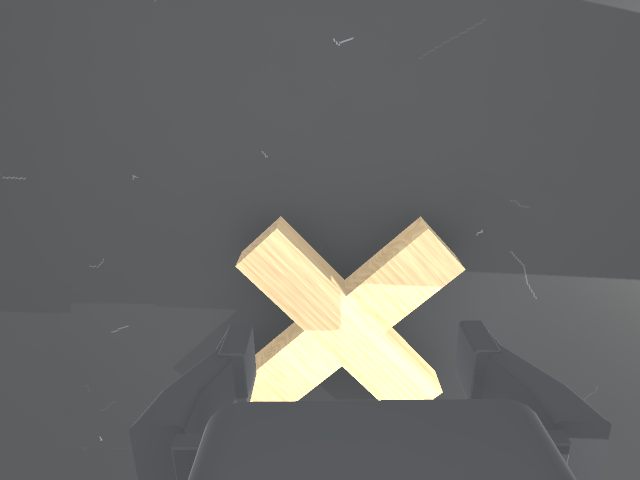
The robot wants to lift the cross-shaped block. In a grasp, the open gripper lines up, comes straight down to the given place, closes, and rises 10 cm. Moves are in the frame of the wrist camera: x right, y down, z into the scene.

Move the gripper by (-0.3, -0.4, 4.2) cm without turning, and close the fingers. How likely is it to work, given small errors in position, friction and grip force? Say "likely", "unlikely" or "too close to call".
likely
